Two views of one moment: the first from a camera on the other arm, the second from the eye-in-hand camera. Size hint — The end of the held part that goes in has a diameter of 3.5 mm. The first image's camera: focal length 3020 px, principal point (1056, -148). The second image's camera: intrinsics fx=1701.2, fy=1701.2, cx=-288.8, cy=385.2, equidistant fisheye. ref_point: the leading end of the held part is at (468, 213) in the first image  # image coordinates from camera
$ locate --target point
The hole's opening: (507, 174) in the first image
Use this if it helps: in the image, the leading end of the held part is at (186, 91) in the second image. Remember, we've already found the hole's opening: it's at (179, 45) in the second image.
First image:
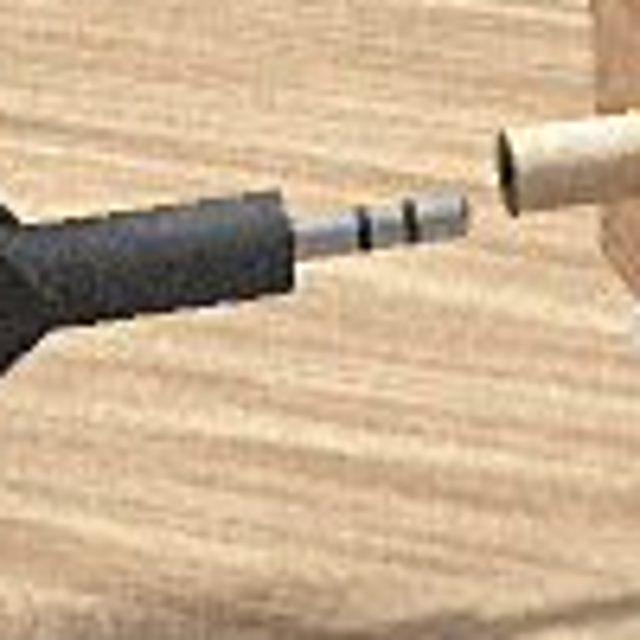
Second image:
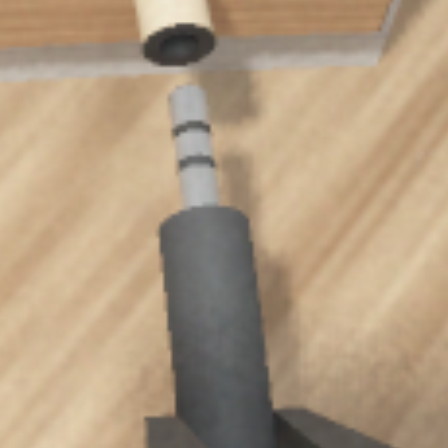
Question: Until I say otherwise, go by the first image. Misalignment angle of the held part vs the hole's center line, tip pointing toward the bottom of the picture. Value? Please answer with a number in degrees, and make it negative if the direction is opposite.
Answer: 0
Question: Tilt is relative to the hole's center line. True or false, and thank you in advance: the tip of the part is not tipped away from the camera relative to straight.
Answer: True
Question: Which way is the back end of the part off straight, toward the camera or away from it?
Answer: Away from the camera, by 2°.
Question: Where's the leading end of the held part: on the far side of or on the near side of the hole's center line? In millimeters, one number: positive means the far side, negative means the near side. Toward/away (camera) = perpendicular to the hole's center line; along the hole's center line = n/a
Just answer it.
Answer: 1
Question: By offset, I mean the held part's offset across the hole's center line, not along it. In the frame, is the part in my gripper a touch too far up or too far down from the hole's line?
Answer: down
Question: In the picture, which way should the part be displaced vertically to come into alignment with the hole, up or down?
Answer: Up
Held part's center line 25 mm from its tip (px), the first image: (134, 263)
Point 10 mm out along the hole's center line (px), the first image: (379, 194)
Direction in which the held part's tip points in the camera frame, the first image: [0.93, -0.11, 0.36]
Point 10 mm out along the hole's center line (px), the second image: (196, 139)
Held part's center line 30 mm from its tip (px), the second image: (223, 398)
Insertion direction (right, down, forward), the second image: [-0.01, -0.91, 0.40]
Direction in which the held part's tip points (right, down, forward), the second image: [0.02, -0.92, 0.39]
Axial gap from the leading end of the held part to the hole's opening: 3 mm
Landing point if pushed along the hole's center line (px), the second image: (180, 61)
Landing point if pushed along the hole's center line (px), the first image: (510, 207)
